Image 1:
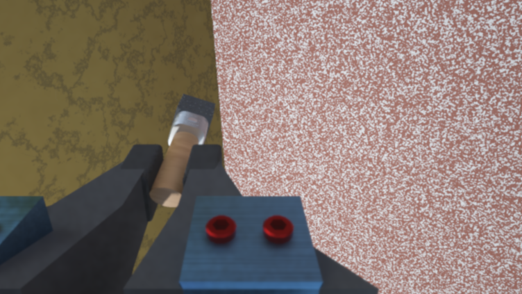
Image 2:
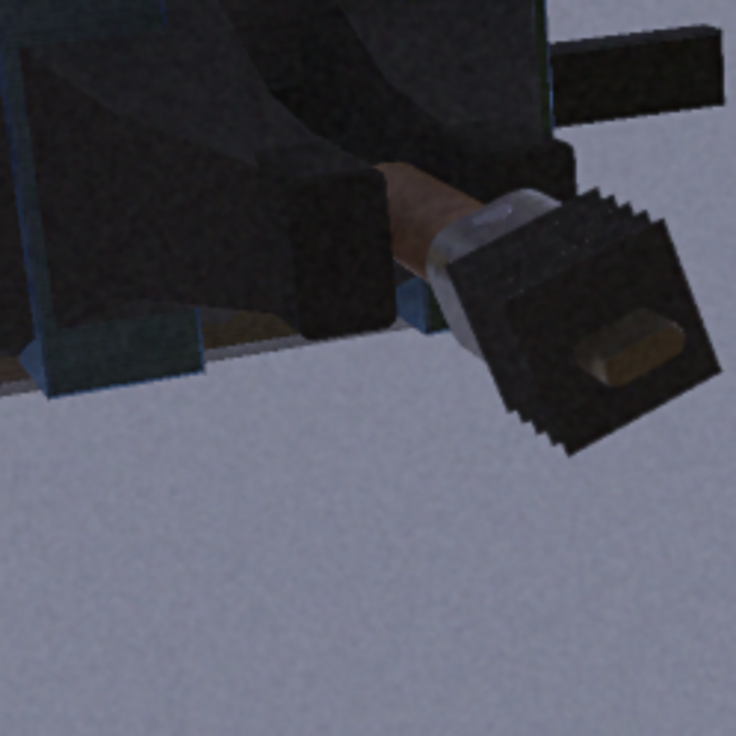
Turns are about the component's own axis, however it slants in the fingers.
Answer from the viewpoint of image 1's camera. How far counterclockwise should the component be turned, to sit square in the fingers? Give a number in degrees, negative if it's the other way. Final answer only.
+19
